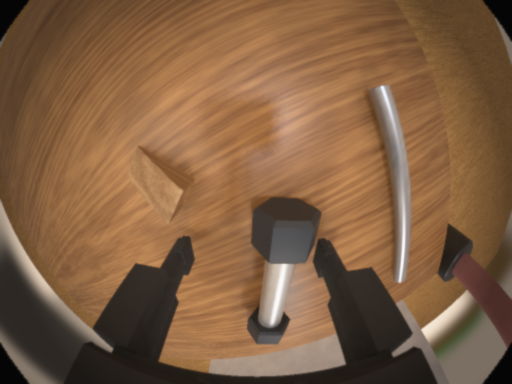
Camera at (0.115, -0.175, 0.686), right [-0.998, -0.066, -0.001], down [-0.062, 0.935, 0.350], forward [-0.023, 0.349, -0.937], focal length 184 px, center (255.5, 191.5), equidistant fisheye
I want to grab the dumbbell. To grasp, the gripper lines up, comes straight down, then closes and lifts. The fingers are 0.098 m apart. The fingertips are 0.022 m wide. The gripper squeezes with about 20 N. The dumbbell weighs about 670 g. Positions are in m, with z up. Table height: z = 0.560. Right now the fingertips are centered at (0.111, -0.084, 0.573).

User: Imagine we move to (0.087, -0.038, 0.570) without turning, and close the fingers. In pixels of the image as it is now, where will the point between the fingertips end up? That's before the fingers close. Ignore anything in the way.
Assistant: (276, 287)

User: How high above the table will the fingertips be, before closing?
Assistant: 0.010 m

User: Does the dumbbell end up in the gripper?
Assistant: Yes
